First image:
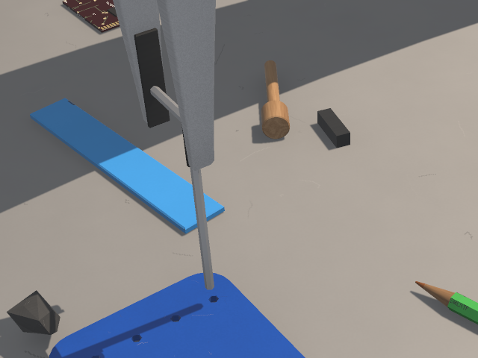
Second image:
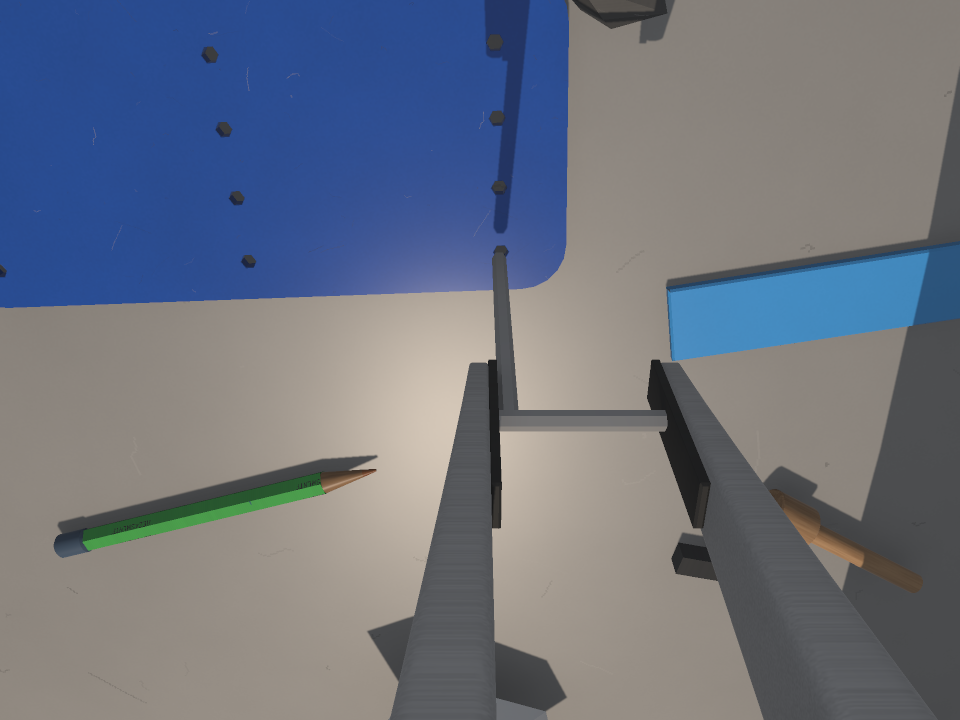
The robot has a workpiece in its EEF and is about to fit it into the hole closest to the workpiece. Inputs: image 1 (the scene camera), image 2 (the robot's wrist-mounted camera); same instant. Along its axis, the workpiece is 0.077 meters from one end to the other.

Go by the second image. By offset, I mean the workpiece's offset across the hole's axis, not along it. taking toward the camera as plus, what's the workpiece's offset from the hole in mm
+1.3 mm
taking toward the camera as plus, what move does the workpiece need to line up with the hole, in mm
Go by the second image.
-1.3 mm
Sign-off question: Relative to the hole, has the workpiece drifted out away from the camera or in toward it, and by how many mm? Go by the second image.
In toward the camera, 1.3 mm
